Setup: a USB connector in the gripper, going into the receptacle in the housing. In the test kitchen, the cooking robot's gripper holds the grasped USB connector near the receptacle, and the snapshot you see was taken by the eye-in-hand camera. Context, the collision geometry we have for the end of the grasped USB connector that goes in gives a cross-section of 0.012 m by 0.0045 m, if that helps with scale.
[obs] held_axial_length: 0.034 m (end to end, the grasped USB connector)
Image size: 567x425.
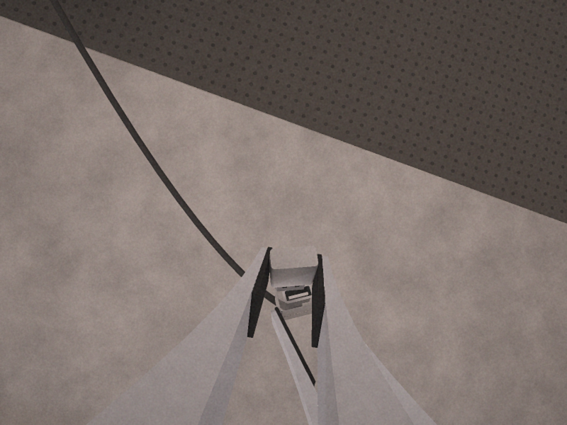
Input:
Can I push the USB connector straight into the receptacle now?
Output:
Not yet. Twist the USB connector 9 degrees counterclockwise, as seen from its tail end. Shift the USB connector 4.4 mm right and 1.8 mm away from the camera. Then slide it straight in.
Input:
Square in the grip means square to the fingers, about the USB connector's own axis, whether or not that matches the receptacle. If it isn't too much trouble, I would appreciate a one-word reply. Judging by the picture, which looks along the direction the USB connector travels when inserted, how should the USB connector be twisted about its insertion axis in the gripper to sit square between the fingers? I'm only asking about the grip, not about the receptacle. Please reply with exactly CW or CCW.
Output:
CW
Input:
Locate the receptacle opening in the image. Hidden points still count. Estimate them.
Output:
(298, 293)
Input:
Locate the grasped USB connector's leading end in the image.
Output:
(289, 285)
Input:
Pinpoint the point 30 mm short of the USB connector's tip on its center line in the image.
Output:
(293, 261)
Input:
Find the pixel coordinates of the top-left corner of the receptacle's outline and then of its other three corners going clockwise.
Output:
(284, 291), (309, 285), (311, 295), (286, 301)
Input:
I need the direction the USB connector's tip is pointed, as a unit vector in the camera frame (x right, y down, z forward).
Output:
[-0.03, 0.48, 0.88]
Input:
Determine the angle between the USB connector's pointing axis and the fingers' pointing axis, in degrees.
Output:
44 degrees
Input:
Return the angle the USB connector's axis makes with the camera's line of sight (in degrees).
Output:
17 degrees
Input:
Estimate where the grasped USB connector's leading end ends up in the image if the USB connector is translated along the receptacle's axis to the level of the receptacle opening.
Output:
(288, 295)
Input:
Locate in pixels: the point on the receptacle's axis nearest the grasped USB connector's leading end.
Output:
(300, 283)
